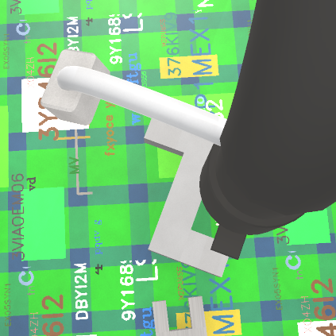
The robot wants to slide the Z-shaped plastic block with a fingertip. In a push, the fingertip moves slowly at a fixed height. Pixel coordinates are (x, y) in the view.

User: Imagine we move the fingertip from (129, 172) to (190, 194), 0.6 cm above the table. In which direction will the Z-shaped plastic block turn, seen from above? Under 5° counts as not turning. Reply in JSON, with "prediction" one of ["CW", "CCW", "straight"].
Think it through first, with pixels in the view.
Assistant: In the view, it goes mostly right.
The center of mass is at (186, 192).
The push's line passes through the center of mass.
Pushing right, through the center of mass, slides it with almost no turn.
Answer: {"prediction": "straight"}
